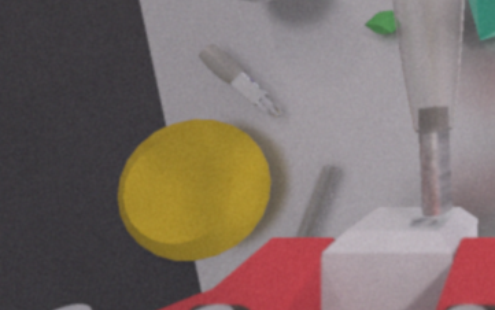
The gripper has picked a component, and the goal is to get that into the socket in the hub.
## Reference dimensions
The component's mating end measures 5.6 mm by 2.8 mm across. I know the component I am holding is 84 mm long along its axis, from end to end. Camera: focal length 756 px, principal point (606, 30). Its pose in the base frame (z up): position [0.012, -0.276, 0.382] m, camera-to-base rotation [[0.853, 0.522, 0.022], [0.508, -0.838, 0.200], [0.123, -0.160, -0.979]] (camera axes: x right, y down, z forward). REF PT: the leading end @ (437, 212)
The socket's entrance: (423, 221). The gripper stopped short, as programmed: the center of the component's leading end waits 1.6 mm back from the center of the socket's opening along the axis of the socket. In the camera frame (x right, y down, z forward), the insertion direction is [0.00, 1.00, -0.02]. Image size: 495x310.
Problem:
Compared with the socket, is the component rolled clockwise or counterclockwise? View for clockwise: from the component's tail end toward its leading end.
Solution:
clockwise
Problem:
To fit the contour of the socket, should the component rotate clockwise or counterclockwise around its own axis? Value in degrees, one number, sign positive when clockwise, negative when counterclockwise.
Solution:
-14
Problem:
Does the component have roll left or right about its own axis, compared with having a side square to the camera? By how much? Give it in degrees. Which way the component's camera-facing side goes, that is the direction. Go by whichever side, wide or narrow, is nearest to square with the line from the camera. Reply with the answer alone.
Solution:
left, 27°
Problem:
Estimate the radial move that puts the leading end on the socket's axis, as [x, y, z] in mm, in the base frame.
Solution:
[-1.9, -0.9, -1.8]
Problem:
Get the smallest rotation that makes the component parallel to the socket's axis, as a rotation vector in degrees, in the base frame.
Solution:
[0, 1, -3]
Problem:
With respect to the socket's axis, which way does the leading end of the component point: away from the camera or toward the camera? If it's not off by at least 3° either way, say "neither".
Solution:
neither
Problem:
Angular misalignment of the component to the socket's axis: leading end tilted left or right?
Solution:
right
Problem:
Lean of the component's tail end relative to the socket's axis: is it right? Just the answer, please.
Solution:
no
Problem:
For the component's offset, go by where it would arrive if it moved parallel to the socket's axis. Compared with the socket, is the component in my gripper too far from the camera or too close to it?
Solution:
It's too close to the camera.
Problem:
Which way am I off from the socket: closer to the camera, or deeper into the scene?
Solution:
Closer to the camera.
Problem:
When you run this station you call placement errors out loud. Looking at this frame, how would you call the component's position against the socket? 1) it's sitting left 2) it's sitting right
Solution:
2
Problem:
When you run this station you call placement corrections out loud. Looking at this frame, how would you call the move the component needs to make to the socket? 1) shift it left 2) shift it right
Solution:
1
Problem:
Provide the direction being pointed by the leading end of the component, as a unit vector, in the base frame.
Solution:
[0.56, -0.82, -0.14]
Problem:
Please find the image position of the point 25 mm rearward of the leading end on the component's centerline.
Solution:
(430, 28)
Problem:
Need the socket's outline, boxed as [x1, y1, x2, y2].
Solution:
[408, 216, 438, 226]
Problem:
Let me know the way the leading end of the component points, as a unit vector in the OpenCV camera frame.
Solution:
[0.05, 1.00, -0.02]
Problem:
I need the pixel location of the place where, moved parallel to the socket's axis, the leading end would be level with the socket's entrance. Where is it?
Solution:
(437, 224)
